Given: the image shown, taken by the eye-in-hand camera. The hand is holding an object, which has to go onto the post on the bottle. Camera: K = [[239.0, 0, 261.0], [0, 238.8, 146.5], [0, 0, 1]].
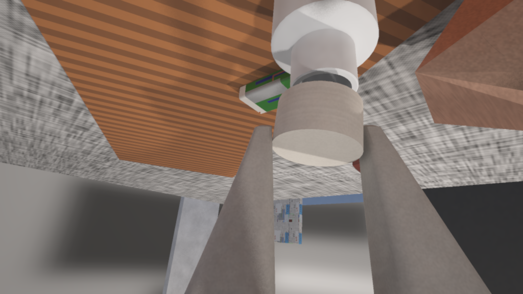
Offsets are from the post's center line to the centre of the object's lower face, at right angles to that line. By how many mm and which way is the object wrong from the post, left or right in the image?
1.7 mm left
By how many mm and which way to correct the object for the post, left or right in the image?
1.7 mm right
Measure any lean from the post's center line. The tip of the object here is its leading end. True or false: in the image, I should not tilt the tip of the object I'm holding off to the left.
False
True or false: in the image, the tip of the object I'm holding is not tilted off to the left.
True
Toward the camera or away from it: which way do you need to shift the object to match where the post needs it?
Away
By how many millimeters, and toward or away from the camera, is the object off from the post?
1.1 mm toward the camera.
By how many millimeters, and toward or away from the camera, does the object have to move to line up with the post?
1.1 mm away from the camera.
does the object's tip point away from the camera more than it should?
yes
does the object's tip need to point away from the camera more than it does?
no
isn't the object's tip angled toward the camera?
no
